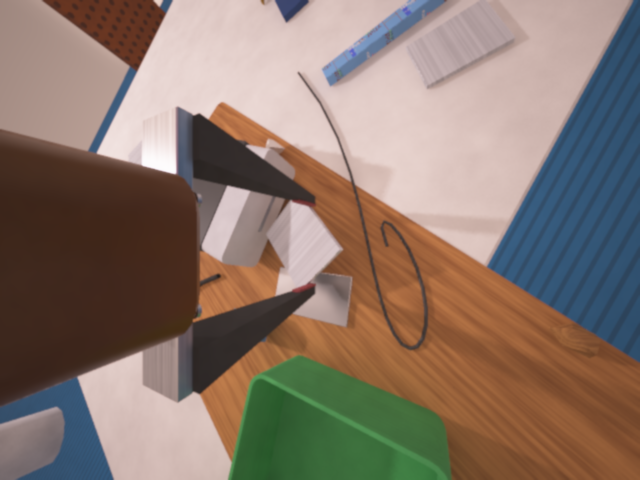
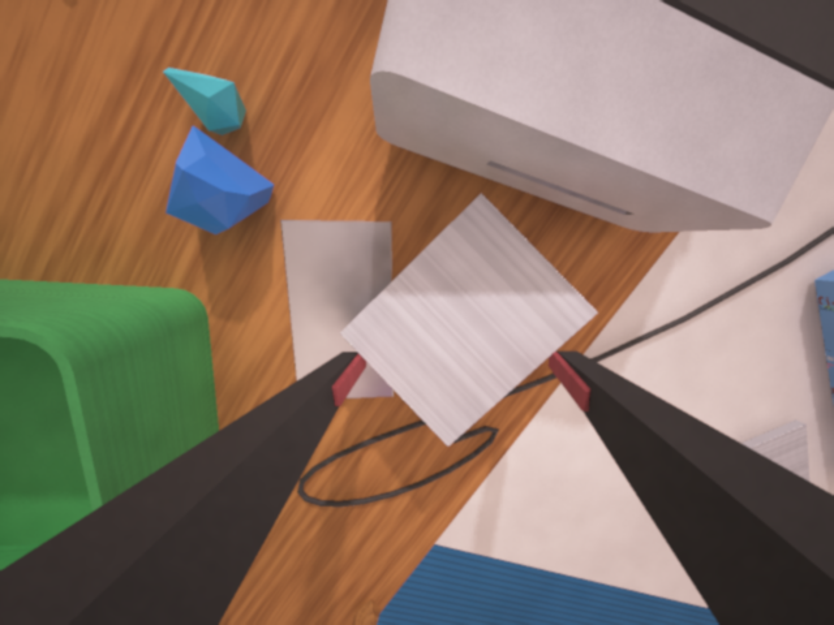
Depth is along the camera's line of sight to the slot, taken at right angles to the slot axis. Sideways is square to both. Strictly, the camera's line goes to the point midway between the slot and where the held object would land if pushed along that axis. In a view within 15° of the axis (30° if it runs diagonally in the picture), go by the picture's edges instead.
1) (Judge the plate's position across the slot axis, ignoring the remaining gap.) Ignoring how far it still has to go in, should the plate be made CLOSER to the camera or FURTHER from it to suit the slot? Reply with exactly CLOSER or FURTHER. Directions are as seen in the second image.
FURTHER

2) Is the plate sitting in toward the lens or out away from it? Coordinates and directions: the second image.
in

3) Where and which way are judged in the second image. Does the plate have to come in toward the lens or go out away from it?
out

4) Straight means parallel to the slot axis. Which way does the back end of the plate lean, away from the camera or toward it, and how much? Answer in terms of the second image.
Toward the camera, 14.5 degrees.

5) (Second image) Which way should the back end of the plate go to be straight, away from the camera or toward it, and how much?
Away from the camera, 14.5 degrees.

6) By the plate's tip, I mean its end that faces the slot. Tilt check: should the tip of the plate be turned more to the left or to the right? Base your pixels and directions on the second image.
left
